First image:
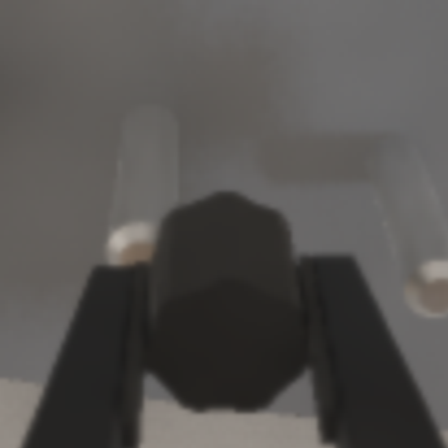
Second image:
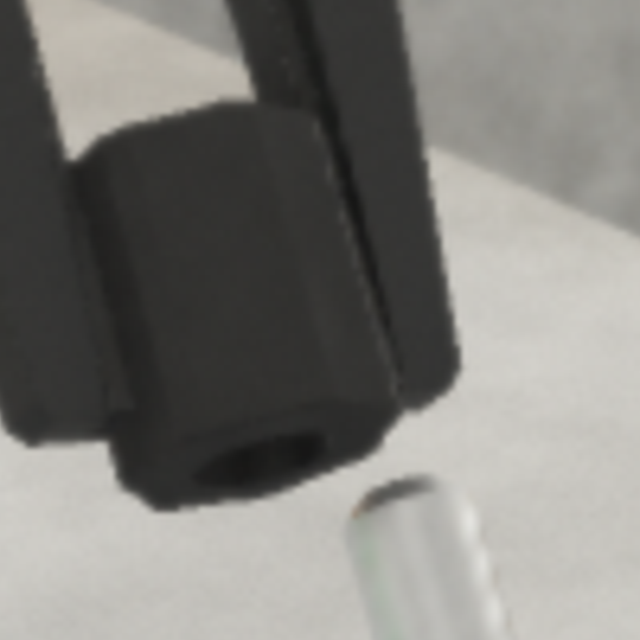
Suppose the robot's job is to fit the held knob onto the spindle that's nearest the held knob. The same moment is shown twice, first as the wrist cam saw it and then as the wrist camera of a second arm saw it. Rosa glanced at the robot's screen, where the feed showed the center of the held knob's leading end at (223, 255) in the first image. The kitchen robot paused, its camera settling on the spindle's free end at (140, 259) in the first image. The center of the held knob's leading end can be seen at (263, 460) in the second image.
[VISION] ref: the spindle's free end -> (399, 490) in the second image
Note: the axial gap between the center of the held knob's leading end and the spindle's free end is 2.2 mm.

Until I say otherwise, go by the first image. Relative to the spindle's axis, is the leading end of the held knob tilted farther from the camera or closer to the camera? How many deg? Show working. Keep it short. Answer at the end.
Leading end at (223, 255)
10 mm back along its center line: (225, 304)
If it were straight, that would be at (225, 304)
The difference has a component of 0.0 px farther from the camera
At about 8.19 px/mm, that's 0.0 / 8.19 = 0.0 mm
Its back end leans asin(0.0 / 10) = 0° that way
So: 0°

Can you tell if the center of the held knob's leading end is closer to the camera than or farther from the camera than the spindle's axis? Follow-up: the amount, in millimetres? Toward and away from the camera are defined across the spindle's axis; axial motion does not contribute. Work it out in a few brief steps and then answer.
The first image: leading end at (223, 255), spindle at (140, 259)
The second image: leading end at (263, 460), spindle at (399, 490)
Let g be the gap along the axis, d the offset away from the first image's camera, and s the offset to the right in the first image
s ≈ 9.2 mm
In the first image it looks -1.2 mm out along the axis: 0.51 g + 0.86 d - 0.06 s = -1.2
In the second image it looks 3.7 mm out along the axis: 0.97 g - 0.21 d + 0.13 s = 3.7
Solving: g = 2.1 mm, d = -2.0 mm
So: Closer, 2.0 mm
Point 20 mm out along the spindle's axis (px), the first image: (132, 362)
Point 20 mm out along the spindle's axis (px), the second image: (307, 175)
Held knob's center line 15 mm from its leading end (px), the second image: (195, 215)
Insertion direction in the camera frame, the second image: [0.26, 0.91, -0.33]
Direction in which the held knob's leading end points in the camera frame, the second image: [0.26, 0.91, -0.33]
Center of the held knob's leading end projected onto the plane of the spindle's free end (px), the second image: (273, 496)
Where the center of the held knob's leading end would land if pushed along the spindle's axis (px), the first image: (222, 245)
